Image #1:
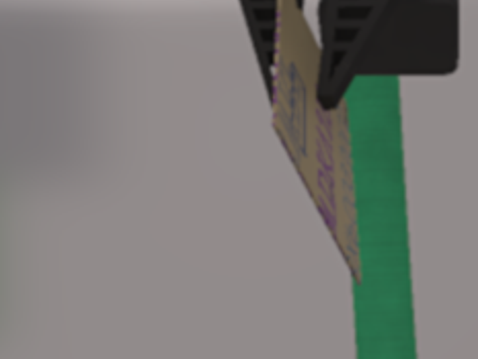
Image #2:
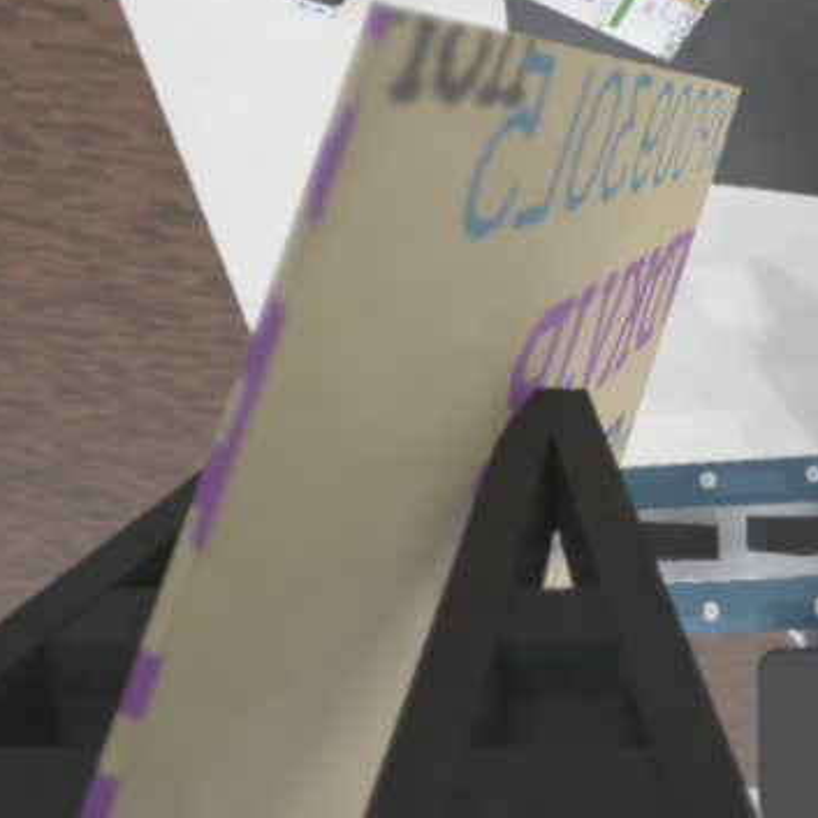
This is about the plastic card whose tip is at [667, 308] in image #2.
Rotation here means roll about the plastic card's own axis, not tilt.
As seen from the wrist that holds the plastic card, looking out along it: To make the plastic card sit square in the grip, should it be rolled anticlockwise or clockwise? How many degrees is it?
18 degrees anticlockwise

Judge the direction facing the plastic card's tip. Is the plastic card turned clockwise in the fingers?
no

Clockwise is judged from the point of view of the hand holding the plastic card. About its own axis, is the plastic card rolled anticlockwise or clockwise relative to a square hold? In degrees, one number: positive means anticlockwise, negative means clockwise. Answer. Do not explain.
-18

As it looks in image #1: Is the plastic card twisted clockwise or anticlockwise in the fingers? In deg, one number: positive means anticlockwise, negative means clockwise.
18
